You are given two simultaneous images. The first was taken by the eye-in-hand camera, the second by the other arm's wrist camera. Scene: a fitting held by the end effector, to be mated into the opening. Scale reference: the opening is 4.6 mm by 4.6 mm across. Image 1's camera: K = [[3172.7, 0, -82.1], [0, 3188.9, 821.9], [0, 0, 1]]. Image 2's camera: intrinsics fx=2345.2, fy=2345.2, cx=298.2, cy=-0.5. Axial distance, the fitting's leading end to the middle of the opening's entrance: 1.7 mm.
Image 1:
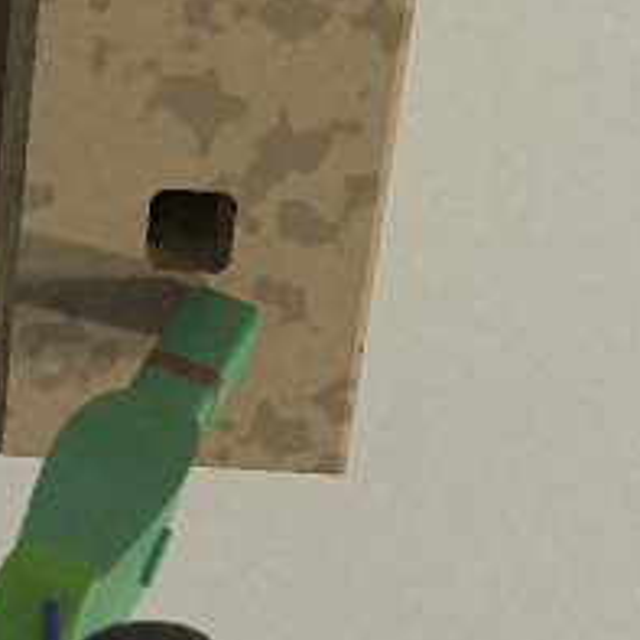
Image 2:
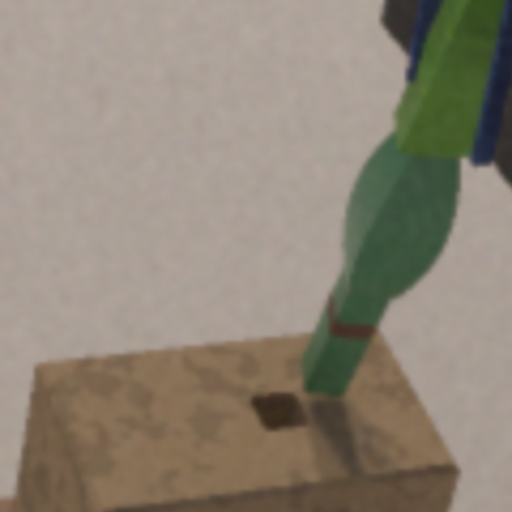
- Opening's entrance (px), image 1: (190, 231)
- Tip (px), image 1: (218, 327)
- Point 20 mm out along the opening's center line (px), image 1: (218, 398)
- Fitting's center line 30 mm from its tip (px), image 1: (75, 556)
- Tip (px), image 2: (322, 377)
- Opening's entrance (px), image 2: (279, 410)
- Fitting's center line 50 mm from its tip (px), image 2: (487, 27)
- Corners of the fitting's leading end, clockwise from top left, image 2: (299, 356), (342, 358), (346, 397), (303, 395)
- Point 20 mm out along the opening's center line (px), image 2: (321, 234)
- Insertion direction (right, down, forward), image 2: [-0.18, 0.84, 0.52]
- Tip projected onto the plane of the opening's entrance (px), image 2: (319, 391)
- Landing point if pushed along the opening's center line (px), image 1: (215, 314)

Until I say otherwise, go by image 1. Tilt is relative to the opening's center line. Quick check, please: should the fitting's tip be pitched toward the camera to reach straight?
Yes

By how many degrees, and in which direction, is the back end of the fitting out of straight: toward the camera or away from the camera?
7°, toward the camera

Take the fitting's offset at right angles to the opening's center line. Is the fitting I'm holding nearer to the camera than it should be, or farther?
It's farther than it should be.

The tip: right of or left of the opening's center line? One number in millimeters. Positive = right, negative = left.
1

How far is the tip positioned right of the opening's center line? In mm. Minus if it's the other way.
1

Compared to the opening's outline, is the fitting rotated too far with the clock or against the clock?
with

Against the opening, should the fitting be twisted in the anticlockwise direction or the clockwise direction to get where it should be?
anticlockwise

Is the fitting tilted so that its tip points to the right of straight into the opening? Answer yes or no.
yes

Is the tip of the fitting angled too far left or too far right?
Too far right

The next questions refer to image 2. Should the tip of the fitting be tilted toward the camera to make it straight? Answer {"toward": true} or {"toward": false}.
{"toward": true}

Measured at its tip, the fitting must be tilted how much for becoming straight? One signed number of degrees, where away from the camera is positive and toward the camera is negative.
-16°
